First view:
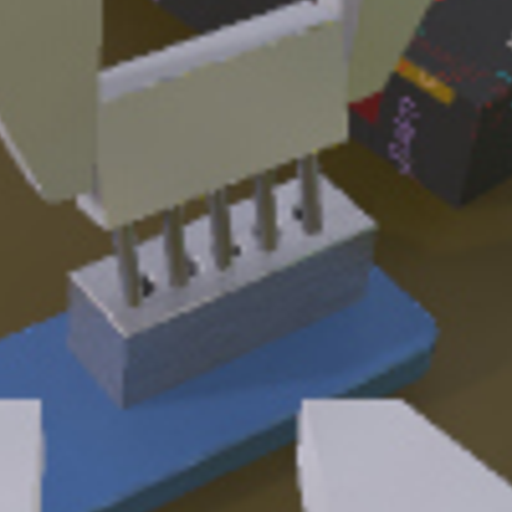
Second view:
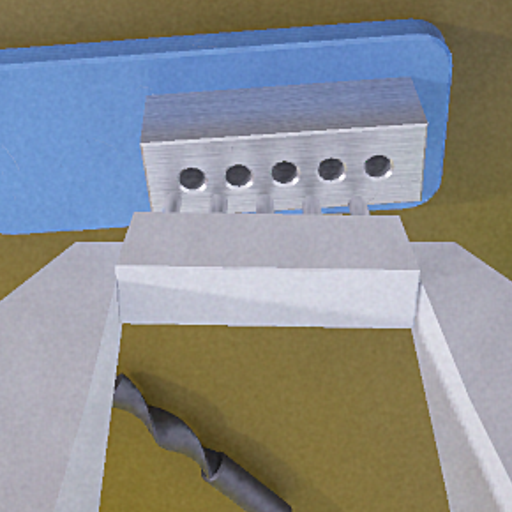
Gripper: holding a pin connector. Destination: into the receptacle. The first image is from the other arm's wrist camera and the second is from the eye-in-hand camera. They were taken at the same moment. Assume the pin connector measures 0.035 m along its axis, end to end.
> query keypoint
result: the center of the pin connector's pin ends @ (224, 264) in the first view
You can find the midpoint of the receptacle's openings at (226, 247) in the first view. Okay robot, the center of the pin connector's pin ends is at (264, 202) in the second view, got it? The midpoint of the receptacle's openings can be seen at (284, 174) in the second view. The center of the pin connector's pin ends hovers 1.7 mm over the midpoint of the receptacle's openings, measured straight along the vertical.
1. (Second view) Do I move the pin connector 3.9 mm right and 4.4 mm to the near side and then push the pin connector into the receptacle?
No. Swing the pin connector's tail end 15 deg to the far side, pivoting on its leading end. Roll it 4 deg counterclockwise, as seen from its tail end. Then make that move, and guide it straight in.
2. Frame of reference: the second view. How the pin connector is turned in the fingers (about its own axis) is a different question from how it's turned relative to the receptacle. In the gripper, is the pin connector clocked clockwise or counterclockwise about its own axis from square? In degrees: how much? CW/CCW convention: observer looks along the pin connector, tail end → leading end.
0 deg
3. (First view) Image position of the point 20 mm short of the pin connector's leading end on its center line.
(212, 148)
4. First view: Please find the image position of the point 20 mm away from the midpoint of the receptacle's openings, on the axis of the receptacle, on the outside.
(237, 146)
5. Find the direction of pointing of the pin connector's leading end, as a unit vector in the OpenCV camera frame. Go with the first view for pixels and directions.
[0.13, 0.80, 0.59]
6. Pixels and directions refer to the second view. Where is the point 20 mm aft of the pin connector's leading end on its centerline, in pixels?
(265, 251)
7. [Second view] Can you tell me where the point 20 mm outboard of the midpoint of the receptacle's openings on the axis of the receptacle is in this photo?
(292, 247)
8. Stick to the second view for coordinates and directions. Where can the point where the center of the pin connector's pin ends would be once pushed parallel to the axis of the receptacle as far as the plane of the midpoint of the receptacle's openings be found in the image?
(264, 196)
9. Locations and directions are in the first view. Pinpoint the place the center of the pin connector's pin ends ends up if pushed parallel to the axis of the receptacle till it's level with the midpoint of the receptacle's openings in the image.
(223, 273)
